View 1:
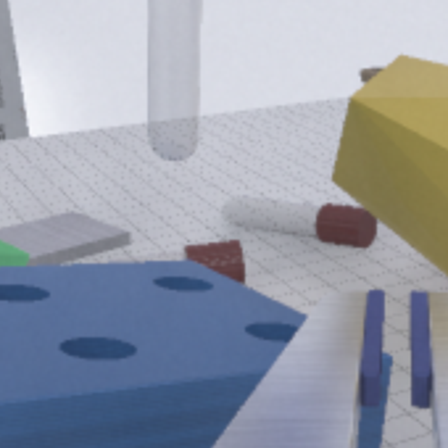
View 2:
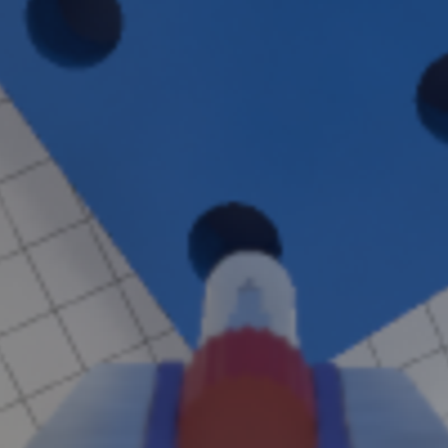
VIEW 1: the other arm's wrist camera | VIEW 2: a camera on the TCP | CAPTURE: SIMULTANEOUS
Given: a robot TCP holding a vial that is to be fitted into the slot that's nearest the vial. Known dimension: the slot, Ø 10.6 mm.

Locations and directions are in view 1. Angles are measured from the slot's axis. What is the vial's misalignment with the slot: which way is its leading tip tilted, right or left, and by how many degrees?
Right, 4 degrees

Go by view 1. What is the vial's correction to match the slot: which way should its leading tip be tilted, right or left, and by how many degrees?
Left, 4 degrees

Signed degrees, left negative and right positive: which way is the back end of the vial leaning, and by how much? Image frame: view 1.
-4°

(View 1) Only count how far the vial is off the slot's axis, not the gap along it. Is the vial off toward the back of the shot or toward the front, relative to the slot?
Toward the front

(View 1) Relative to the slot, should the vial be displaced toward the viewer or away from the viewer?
Away from the viewer

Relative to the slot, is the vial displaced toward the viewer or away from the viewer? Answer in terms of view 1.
Toward the viewer

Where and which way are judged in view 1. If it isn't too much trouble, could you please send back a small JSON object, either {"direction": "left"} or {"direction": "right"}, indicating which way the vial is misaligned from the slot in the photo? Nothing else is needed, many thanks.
{"direction": "left"}

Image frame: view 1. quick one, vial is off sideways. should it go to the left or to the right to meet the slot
to the right
